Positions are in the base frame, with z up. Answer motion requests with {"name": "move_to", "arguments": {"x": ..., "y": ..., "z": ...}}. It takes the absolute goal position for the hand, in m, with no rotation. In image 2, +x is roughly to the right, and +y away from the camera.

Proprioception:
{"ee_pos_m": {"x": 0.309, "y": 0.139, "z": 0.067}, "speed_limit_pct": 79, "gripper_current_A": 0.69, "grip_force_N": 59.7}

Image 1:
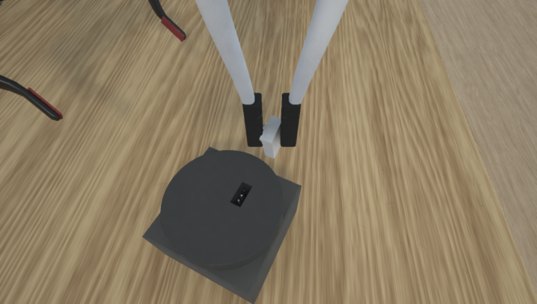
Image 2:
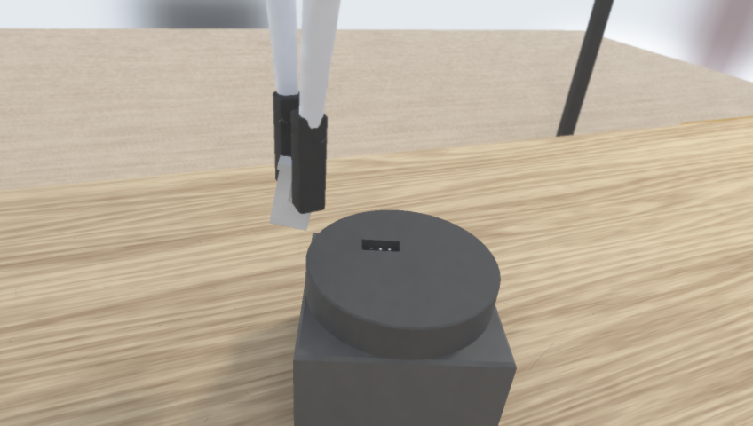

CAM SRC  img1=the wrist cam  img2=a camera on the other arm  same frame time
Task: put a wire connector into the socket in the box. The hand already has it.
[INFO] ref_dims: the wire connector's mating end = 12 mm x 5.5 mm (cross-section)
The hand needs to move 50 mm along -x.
{"name": "move_to", "arguments": {"x": 0.259, "y": 0.139, "z": 0.067}}
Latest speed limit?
79%
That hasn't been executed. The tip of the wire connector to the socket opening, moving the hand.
{"name": "move_to", "arguments": {"x": 0.339, "y": 0.135, "z": 0.063}}
